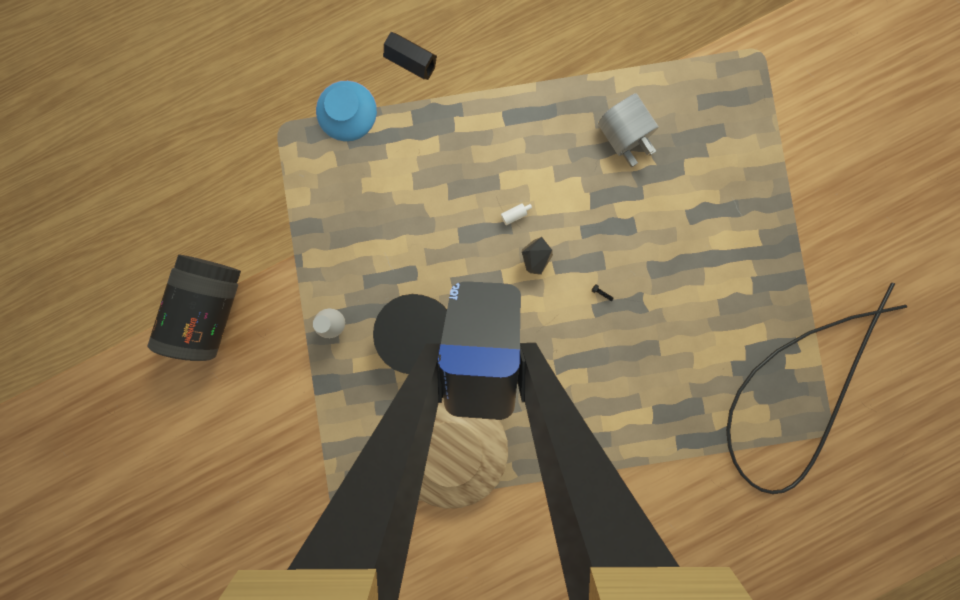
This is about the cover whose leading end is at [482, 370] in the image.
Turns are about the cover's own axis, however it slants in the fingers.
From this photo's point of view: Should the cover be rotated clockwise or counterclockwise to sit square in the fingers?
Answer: Counterclockwise
